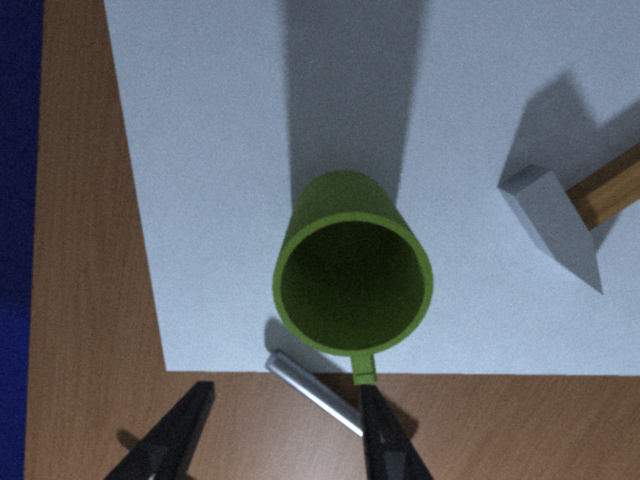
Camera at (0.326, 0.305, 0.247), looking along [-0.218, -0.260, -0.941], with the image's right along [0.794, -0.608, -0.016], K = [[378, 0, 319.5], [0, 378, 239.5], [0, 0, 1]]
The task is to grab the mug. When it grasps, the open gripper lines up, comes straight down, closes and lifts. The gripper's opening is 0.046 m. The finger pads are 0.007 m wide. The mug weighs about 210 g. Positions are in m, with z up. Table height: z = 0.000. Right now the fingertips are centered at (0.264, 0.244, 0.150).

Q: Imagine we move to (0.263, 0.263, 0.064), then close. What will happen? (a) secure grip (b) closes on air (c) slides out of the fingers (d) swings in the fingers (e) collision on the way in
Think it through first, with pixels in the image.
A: Open fingertips: (234, 250) and (322, 252)
Their height above the table: 0.064 m
Way in: clear.
The fingers overlap it by 0.038 m from their tips.
Width at the pads: 0.004 m
Once gripped, the pads press on it head-on.
Weight: about 210 g
Center of mass: (347, 254), 0.035 m horizontally from the middle of where it's gripped
The pads can hold that.
Answer: a

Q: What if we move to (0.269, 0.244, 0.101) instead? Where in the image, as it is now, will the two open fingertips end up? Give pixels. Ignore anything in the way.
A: (254, 304) and (359, 306)

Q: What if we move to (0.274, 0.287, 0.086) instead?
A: (206, 214) and (310, 216)

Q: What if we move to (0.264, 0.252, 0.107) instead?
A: (230, 305) and (340, 308)
